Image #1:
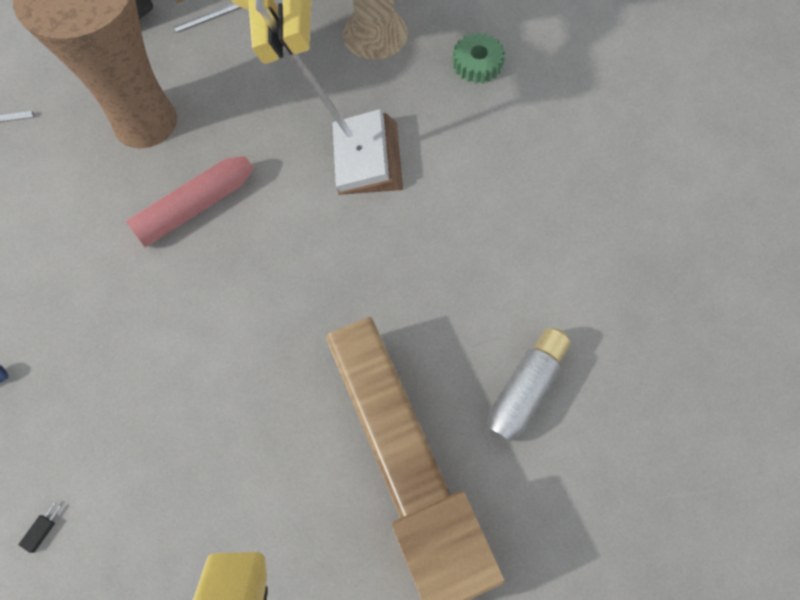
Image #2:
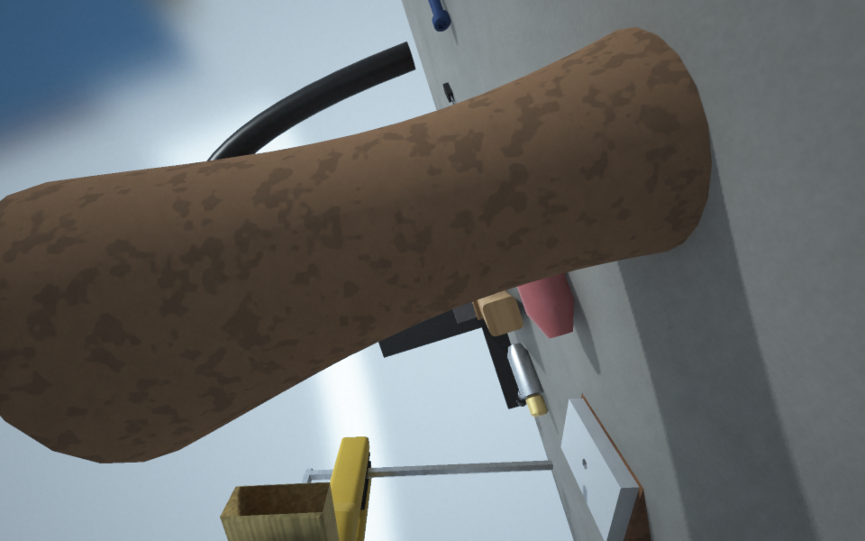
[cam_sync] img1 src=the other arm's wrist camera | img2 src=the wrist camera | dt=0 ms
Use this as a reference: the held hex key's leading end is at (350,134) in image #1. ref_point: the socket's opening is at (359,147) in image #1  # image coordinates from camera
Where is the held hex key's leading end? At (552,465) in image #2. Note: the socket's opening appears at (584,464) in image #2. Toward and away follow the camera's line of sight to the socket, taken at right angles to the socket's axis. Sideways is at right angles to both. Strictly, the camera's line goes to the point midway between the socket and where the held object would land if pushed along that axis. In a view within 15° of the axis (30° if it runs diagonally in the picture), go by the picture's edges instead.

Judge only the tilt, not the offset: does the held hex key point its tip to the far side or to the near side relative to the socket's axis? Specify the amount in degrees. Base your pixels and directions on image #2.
0.0 deg
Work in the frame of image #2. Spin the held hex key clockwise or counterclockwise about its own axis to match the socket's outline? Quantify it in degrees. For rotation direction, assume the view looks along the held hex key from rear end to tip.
Can't tell exactly from this view: probably between 11.0 deg clockwise and 29.0 deg counterclockwise. A closer look or another angle would help.
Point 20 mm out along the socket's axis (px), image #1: (342,124)
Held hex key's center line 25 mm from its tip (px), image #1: (327,103)
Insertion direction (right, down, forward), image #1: [0.32, 0.34, 0.89]
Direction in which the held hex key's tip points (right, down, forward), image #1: [0.32, 0.34, 0.89]
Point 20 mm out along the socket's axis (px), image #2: (527,466)
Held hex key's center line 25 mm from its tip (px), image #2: (480,468)
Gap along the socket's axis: 11.4 mm
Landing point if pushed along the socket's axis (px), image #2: (584,463)
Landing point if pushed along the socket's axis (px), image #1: (359,147)
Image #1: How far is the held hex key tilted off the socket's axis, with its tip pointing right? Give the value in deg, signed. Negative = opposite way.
0.0
